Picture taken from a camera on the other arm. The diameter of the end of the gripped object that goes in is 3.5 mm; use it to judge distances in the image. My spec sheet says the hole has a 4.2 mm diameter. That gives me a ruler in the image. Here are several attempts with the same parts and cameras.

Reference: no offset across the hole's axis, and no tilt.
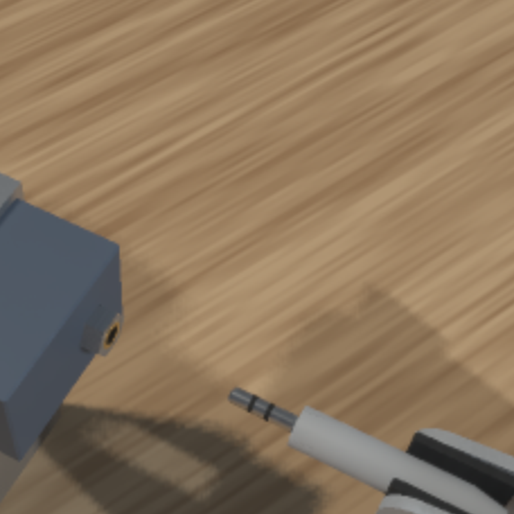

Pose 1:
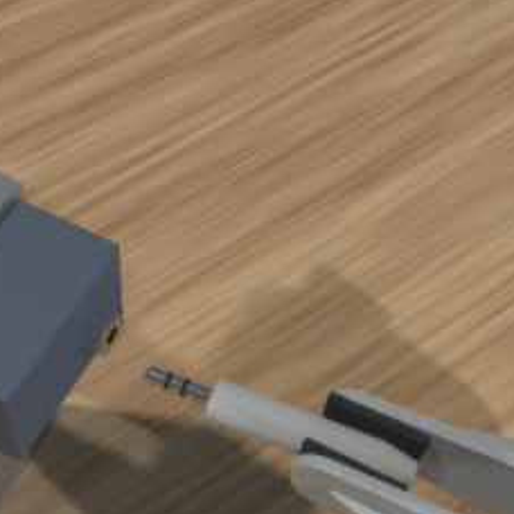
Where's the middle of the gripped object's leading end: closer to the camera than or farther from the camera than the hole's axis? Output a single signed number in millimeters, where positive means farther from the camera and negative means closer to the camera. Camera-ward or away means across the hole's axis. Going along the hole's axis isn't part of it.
-0.1
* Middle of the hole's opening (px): (111, 335)
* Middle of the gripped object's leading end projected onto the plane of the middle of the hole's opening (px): (103, 351)

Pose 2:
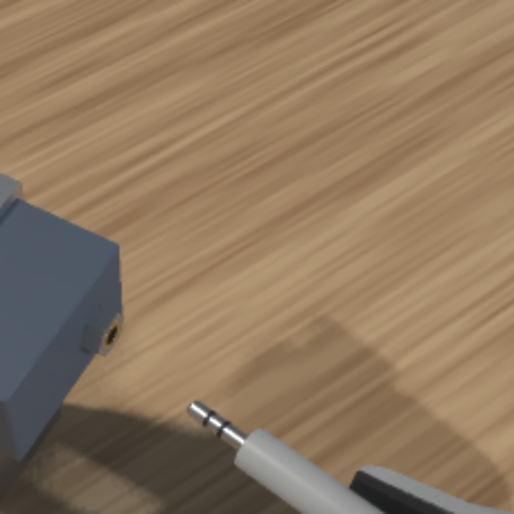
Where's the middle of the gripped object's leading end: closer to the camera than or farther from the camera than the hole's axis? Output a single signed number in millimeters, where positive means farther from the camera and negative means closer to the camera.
-2.9
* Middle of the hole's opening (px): (111, 335)
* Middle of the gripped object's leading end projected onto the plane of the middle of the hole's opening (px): (95, 358)

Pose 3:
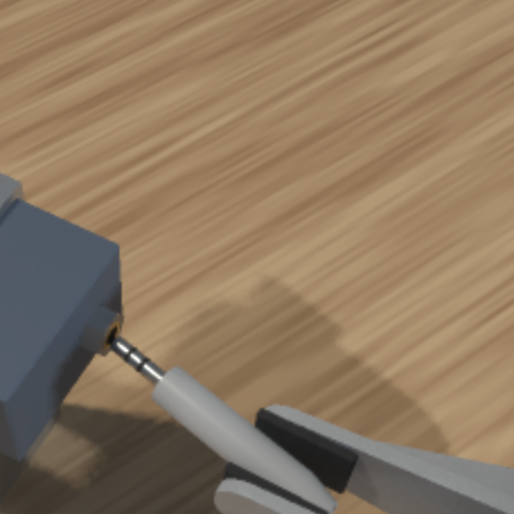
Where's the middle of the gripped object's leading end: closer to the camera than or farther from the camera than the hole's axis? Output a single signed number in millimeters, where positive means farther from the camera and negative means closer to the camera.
0.9
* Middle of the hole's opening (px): (111, 335)
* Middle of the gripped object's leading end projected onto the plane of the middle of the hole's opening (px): (110, 340)

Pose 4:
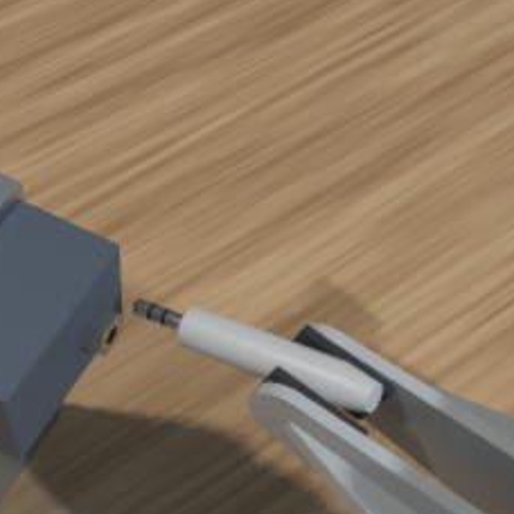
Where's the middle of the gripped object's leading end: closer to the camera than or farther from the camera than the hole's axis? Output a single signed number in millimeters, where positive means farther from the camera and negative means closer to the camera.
4.5
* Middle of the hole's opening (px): (111, 335)
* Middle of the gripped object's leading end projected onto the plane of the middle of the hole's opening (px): (133, 304)

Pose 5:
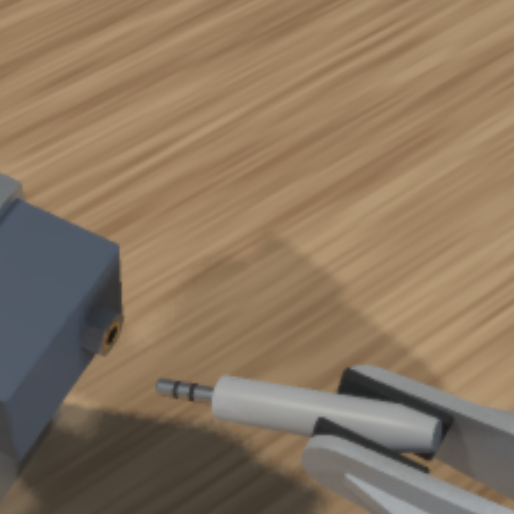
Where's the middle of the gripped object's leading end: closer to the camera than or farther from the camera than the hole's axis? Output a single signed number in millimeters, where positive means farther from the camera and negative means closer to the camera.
-2.5
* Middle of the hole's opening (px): (111, 335)
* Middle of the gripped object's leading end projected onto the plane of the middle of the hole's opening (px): (97, 355)

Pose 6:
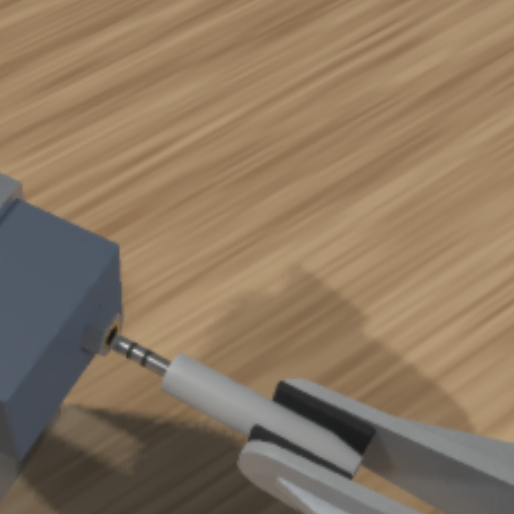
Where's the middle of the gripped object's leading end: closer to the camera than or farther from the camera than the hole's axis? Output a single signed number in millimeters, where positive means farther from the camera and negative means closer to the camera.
1.6
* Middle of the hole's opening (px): (111, 335)
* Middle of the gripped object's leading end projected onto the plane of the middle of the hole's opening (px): (112, 340)

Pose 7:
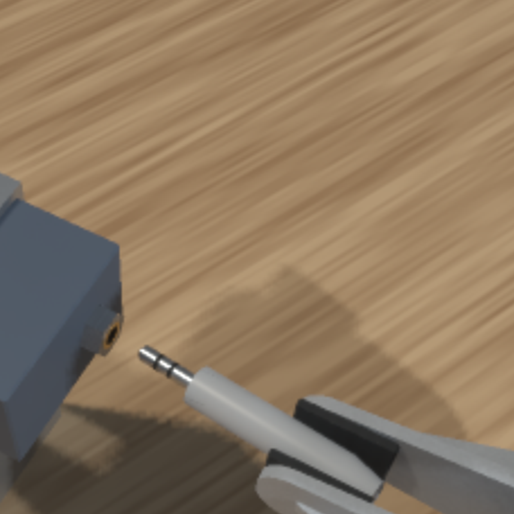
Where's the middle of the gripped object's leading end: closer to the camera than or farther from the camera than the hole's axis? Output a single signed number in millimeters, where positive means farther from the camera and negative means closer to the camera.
2.9
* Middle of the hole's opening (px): (111, 335)
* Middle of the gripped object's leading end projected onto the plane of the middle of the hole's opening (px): (115, 338)
